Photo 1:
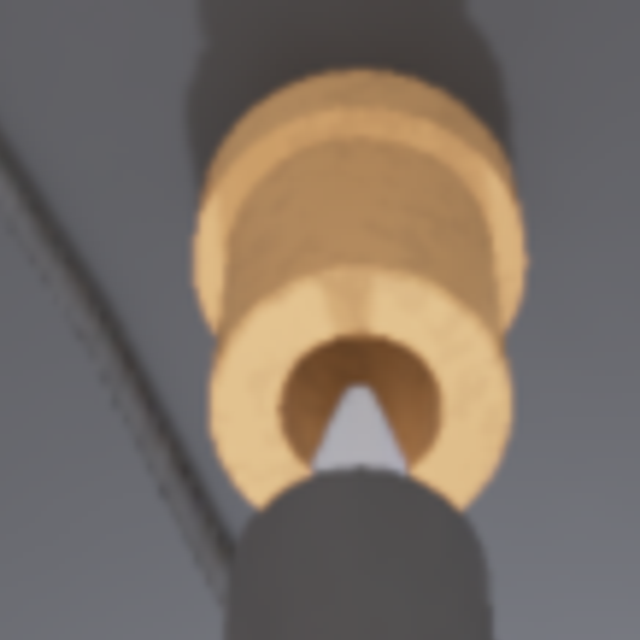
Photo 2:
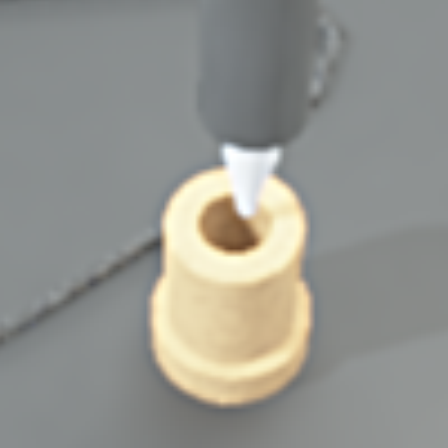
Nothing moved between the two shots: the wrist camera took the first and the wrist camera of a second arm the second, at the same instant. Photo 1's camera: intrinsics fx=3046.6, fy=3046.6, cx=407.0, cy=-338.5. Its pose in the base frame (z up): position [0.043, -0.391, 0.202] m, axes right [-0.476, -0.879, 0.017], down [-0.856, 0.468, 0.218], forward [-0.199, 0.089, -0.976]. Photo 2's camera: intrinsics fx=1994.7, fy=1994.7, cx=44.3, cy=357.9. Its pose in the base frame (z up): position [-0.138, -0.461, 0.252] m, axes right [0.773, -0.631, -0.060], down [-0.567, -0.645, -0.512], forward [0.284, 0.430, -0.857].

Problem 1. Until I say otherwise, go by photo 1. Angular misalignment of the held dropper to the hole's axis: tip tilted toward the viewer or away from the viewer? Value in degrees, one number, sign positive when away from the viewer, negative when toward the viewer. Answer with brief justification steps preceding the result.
If it were straight, the held dropper would be seen about 26° from end-on
It's seen about 26° from end-on
Its rear end leans 26 - 26 = 0°
Answer: 0
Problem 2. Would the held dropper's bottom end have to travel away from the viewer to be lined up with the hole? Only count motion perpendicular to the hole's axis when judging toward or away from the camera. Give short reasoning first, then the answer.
Photo 1: tip at (358, 402), hole at (360, 409)
Photo 2: tip at (247, 209), hole at (234, 223)
Let g be the gap along the axis, d the offset away from photo 1's camera, and s the offset to the right in photo 1
s ≈ -0.1 mm
In photo 1 it looks -0.5 mm out along the axis: 0.44 g + 0.9 d = -0.5
In photo 2 it looks 1.9 mm out along the axis: 0.57 g - 0.22 d - 0.79 s = 1.9
Solving: g = 2.5 mm, d = -1.8 mm
Answer: yes
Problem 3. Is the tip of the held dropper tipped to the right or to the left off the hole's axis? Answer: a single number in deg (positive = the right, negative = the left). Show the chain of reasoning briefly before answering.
Tip at (358, 402)
20 mm back along its center line: (358, 567)
If it were straight, that would be at (359, 570)
The difference has a component of 0.6 px to the left
At about 18.48 px/mm, that's 0.6 / 18.48 = 0.0 mm
Its rear end leans asin(0.0 / 20) = 0° that way
Answer: 0
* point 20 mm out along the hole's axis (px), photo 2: (238, 133)
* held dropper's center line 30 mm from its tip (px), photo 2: (256, 66)
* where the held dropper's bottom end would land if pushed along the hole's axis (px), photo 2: (247, 220)
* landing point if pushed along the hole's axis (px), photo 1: (358, 383)
